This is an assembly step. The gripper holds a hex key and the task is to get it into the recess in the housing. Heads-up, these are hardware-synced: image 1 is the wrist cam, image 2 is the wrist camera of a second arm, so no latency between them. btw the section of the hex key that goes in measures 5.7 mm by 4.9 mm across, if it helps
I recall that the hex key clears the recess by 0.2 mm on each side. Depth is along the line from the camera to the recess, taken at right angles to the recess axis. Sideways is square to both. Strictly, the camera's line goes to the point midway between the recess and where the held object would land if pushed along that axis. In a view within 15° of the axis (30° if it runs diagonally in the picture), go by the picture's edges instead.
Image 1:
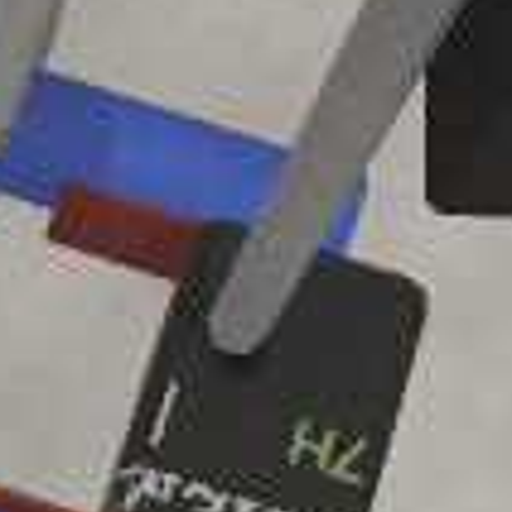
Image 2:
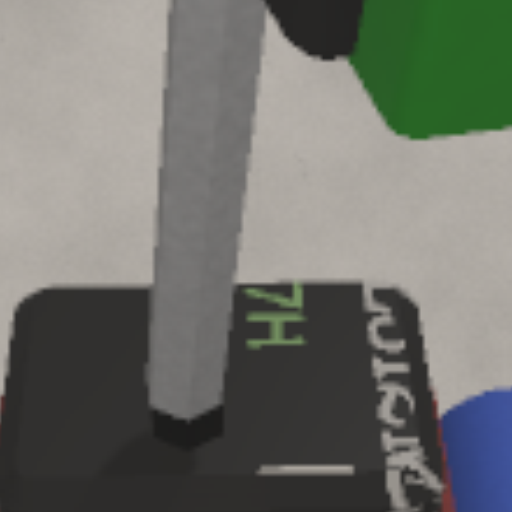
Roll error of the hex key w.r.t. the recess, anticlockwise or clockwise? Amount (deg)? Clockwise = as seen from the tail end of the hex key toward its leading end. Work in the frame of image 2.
6 deg anticlockwise

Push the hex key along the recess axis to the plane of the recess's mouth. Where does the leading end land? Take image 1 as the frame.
(226, 346)

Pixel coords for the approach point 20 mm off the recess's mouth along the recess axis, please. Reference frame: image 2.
(178, 209)

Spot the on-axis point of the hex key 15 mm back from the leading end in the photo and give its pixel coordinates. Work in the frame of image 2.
(197, 234)

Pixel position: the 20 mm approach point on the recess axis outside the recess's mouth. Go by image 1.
(290, 261)

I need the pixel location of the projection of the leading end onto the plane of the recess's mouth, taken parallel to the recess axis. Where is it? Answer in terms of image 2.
(185, 432)

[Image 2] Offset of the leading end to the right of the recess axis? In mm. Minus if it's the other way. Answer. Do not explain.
0

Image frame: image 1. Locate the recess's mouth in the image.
(239, 351)

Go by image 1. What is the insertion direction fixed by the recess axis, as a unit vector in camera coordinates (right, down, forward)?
[-0.02, 0.29, 0.96]

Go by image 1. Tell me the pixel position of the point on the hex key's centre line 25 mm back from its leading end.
(291, 227)

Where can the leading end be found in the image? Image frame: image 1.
(236, 328)

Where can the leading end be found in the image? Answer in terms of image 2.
(183, 393)

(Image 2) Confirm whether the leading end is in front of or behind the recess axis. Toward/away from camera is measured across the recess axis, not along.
in front

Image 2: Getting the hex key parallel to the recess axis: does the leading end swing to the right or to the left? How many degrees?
5 deg right

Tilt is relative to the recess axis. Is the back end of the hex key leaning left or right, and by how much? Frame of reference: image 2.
Right, 5°

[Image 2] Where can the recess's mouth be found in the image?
(187, 418)

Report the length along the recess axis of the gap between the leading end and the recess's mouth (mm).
4
